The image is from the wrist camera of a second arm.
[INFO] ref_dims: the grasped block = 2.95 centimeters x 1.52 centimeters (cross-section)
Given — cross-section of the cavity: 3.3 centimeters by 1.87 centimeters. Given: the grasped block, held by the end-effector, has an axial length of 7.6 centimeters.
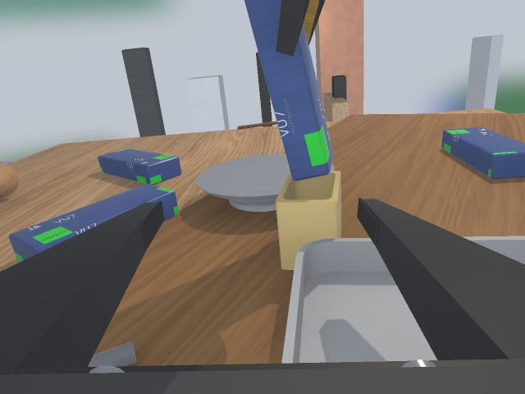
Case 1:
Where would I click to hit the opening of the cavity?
[310, 184]
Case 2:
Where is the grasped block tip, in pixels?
[314, 167]
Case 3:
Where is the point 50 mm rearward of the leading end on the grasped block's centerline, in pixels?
[284, 45]
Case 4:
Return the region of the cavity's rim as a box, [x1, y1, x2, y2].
[281, 172, 335, 200]
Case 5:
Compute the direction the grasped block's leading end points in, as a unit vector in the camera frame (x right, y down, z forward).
[0.27, 0.91, 0.30]
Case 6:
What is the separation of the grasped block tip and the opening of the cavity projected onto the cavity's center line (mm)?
5.2 mm
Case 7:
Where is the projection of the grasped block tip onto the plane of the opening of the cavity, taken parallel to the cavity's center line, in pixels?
[315, 179]
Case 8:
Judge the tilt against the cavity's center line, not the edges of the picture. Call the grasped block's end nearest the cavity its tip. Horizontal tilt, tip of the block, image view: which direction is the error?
Right
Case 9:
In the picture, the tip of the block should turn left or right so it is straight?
left
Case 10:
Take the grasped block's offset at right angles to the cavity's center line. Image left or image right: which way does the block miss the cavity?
Image right
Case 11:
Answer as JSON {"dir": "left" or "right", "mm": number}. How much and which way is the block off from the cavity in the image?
{"dir": "right", "mm": 1.9}
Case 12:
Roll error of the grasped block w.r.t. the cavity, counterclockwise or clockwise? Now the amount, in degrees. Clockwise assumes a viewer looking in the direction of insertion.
0°
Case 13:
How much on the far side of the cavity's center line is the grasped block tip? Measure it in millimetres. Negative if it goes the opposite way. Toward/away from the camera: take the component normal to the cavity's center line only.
7.1
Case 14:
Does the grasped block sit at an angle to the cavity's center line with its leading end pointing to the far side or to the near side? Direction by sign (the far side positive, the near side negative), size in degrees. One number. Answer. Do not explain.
-1
